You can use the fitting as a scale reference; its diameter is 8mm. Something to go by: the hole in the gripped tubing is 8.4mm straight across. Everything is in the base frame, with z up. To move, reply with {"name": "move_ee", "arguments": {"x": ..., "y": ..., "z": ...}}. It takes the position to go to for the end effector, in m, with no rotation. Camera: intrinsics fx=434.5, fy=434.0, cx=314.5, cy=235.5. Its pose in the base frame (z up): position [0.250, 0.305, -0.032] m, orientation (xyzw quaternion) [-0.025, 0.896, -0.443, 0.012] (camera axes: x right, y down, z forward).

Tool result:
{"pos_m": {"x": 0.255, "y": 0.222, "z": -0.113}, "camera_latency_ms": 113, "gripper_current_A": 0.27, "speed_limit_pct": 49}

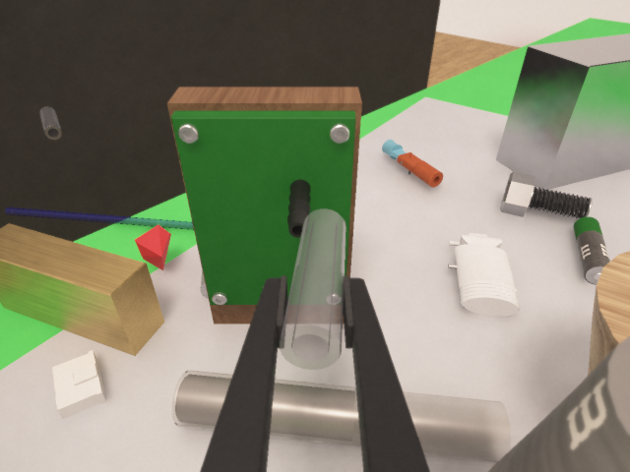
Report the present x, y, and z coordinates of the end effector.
{"x": 0.255, "y": 0.222, "z": -0.113}
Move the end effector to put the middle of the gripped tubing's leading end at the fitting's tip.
{"name": "move_ee", "arguments": {"x": 0.264, "y": 0.220, "z": -0.116}}
